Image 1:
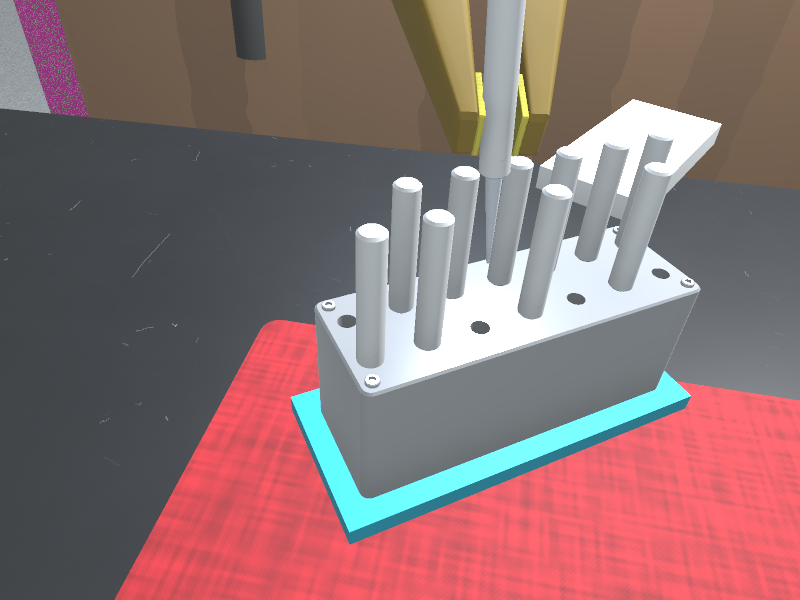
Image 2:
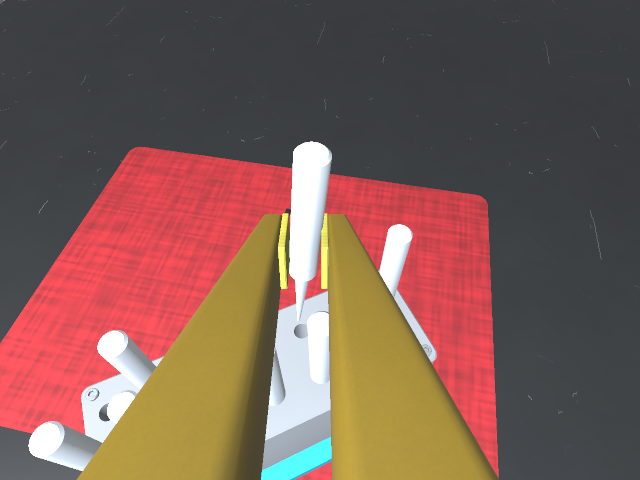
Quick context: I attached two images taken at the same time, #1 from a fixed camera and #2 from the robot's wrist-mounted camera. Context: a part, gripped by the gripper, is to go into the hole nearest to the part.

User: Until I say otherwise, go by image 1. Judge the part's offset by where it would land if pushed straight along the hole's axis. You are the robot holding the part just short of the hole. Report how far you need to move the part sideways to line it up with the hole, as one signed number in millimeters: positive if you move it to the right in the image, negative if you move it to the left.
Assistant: +1.1 mm
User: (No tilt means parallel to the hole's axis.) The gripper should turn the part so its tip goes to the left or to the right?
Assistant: So the tip goes to the left.
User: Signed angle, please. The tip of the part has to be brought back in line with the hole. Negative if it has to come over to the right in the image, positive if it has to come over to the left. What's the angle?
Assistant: 3.9°
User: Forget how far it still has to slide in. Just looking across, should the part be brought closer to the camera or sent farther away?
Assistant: closer
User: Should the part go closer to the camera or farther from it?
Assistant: Closer
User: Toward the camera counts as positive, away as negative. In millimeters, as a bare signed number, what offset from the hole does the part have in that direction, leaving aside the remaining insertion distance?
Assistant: -6.5
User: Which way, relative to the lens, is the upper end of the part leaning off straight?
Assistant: Toward the lens
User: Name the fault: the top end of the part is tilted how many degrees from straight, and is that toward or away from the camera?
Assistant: 3.5 degrees toward the camera
